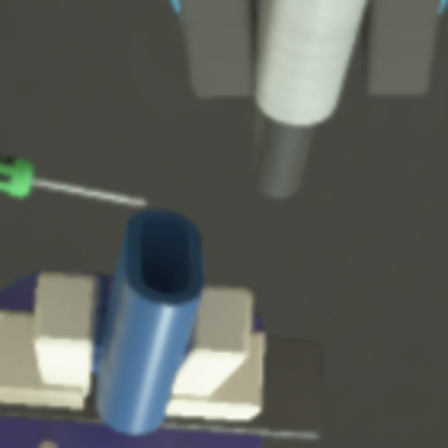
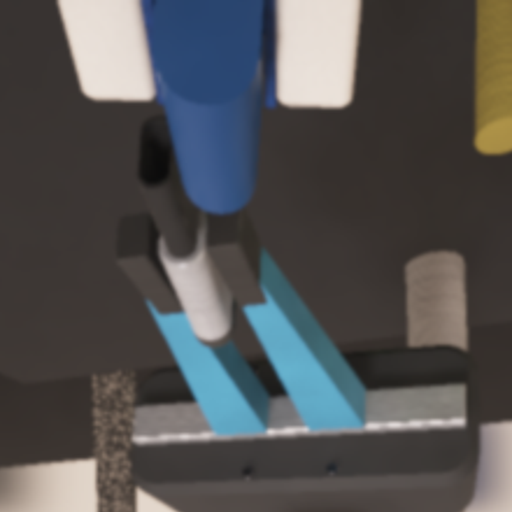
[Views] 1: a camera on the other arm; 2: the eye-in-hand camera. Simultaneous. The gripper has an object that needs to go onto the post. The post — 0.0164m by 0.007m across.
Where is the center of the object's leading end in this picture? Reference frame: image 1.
(164, 254)
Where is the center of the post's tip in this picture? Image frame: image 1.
(276, 152)
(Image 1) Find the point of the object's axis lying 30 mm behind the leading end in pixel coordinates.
(134, 372)
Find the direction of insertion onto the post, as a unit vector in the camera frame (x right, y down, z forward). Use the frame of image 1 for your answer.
[0.15, -0.33, -0.93]
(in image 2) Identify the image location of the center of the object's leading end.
(221, 145)
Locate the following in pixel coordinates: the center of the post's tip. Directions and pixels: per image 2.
(156, 151)
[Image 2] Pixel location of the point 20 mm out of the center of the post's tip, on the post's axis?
(120, 54)
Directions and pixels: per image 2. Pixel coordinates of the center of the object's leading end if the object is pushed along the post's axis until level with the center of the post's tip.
(235, 202)
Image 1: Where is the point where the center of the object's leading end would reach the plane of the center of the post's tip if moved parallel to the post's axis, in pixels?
(166, 212)
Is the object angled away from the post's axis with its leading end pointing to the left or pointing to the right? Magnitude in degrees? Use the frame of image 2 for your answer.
left, 3 degrees
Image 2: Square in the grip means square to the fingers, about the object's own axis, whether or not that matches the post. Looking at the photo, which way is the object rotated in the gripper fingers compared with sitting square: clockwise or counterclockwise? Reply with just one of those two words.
clockwise
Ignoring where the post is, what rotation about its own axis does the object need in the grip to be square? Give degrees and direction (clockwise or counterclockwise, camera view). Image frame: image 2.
3° counterclockwise
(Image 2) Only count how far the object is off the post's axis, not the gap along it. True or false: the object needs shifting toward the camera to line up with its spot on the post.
False
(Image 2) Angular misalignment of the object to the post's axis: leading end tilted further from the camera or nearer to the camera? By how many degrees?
further, 20 degrees
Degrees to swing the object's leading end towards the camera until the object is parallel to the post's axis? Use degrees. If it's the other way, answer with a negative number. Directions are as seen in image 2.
20
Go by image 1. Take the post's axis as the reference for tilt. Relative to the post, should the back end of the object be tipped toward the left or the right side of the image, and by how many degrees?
Toward the right side, 8 degrees
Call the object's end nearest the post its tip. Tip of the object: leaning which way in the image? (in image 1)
Right
